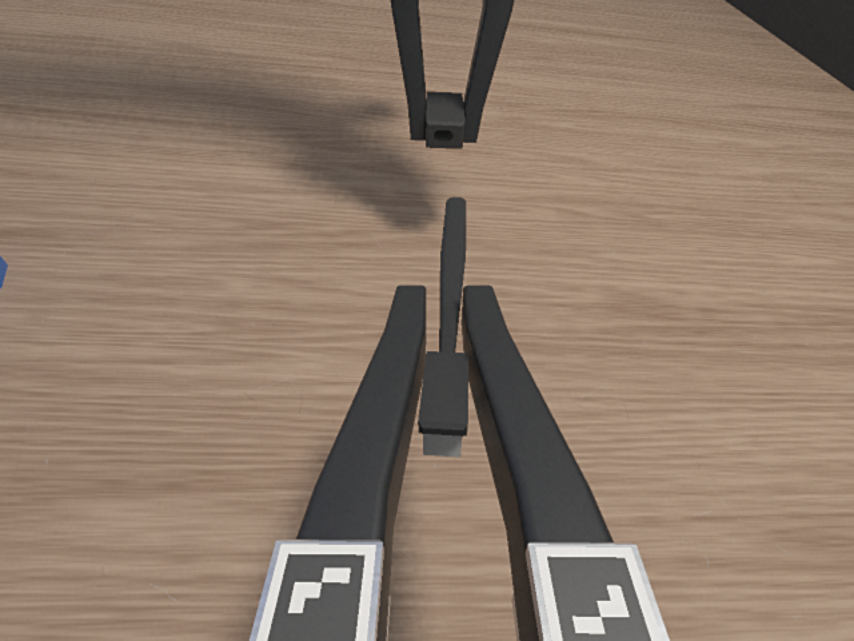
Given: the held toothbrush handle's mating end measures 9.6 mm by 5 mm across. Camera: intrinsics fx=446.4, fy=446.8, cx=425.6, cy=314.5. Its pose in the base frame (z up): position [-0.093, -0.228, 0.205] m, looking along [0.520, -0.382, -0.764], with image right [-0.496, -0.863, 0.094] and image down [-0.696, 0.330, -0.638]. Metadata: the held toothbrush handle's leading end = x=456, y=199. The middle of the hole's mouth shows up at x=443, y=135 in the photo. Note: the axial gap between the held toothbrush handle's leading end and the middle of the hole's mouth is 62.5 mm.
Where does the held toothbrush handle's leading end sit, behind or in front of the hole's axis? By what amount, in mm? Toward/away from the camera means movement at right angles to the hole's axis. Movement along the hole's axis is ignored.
1 mm behind
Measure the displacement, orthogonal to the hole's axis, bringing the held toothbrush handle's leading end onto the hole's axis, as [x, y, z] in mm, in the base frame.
[2.8, 4.7, 0.0]
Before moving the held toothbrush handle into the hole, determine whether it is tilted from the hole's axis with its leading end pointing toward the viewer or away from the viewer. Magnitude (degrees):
13° away
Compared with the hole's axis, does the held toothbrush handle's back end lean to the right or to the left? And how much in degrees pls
3° left
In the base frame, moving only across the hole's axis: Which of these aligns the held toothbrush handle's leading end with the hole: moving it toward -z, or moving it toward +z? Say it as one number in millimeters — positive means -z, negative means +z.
0
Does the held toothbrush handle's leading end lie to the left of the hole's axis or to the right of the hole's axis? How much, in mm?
5 mm right
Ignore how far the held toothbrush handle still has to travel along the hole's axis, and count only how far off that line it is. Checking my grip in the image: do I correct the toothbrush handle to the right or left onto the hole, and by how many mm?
Left, 5 mm
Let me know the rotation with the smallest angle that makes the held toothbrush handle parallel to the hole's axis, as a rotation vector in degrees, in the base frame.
[-6, -11, 5]
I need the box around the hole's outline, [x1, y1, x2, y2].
[433, 129, 453, 141]
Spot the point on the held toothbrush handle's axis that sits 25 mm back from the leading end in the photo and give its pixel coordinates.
x=455, y=221
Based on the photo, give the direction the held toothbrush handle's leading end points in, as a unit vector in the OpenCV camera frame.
[0.08, -0.58, 0.81]
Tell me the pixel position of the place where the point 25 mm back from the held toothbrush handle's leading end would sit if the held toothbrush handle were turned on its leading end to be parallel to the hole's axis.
x=458, y=232
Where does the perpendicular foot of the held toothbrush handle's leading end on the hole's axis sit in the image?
x=445, y=198
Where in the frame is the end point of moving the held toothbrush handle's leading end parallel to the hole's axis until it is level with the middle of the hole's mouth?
x=452, y=136
